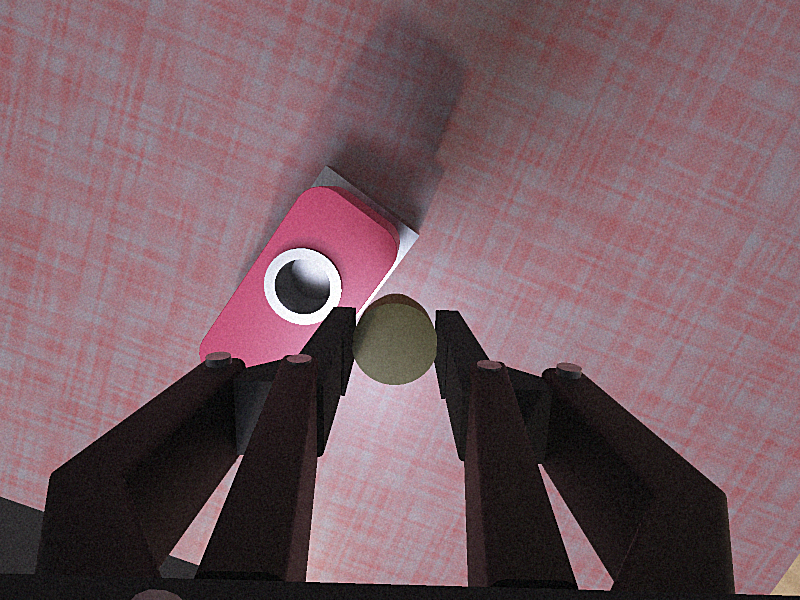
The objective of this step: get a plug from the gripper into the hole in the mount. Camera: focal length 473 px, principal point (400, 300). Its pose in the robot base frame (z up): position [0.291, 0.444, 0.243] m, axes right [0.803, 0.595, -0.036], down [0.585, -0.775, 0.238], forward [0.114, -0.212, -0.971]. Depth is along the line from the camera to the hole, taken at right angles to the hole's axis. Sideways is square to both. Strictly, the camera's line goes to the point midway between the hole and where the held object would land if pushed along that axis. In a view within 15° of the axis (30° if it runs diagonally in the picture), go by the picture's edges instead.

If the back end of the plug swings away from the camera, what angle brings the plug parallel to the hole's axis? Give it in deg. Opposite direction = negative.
1

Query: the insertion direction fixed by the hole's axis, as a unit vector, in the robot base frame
[0.00, 0.00, -1.00]

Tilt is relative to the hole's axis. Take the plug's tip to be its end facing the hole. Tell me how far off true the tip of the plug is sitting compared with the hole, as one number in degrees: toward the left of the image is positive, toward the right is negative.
2°

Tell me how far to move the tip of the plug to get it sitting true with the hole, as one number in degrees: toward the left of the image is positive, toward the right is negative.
-2°

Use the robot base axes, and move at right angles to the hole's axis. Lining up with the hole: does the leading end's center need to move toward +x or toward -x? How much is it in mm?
-x, 33.5 mm

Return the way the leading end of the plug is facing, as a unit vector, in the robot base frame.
[-0.03, -0.02, -1.00]

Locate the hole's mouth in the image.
(302, 287)

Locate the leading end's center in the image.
(395, 319)

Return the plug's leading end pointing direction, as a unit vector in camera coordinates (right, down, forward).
[0.00, -0.24, 0.97]

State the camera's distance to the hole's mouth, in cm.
19.7 cm

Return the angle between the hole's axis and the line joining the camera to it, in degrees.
18°

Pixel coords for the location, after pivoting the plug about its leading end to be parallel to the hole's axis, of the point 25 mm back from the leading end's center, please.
(391, 343)

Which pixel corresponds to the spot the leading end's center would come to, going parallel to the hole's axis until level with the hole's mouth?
(399, 295)

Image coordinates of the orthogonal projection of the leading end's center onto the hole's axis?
(277, 309)
